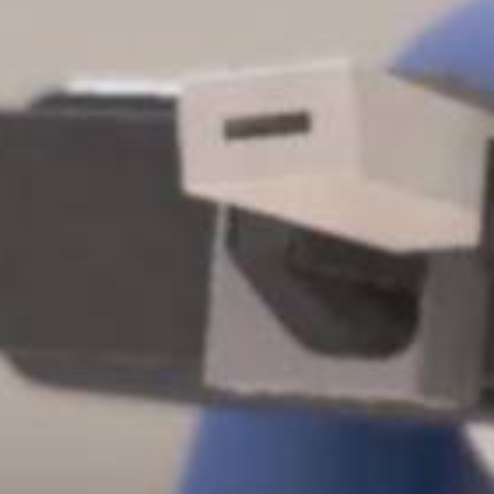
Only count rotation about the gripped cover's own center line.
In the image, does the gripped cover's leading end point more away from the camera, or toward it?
Toward
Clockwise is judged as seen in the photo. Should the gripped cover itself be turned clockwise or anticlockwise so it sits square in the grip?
Clockwise
